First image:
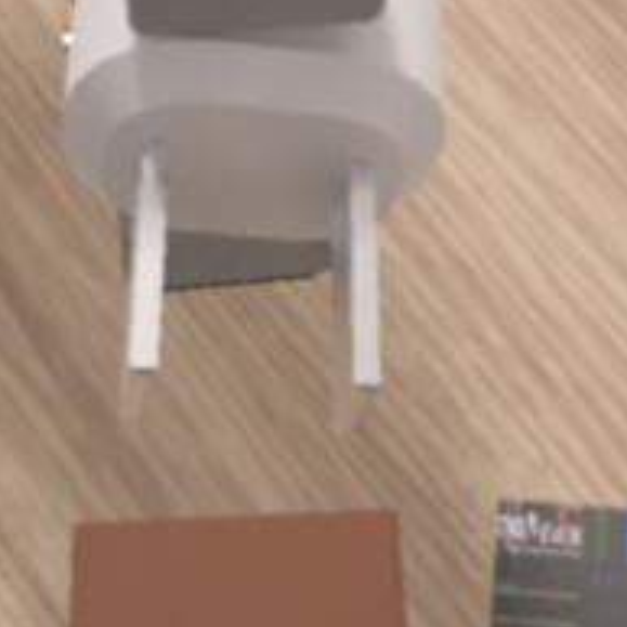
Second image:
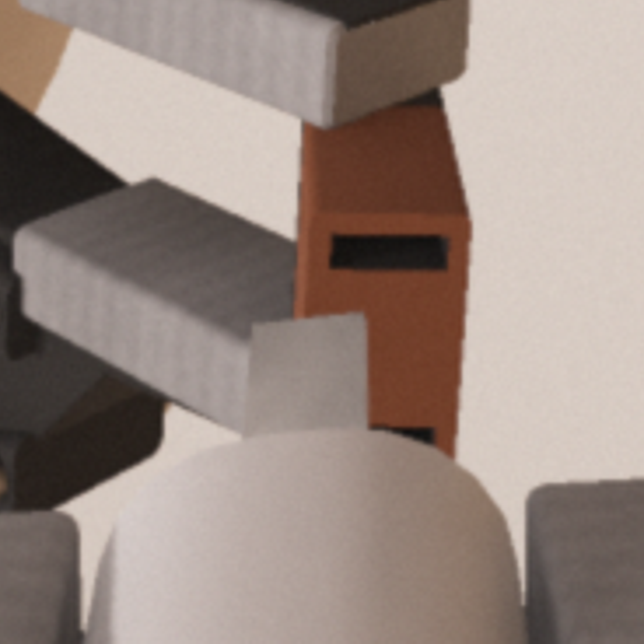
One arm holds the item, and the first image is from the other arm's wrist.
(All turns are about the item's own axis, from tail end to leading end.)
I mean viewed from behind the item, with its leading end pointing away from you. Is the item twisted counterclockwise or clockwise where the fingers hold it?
Counterclockwise

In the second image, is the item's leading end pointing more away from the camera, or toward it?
Away

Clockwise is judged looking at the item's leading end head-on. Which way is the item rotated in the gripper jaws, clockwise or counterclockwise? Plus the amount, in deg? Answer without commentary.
Clockwise, 5.1°

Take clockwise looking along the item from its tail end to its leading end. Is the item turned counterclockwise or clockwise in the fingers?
Counterclockwise
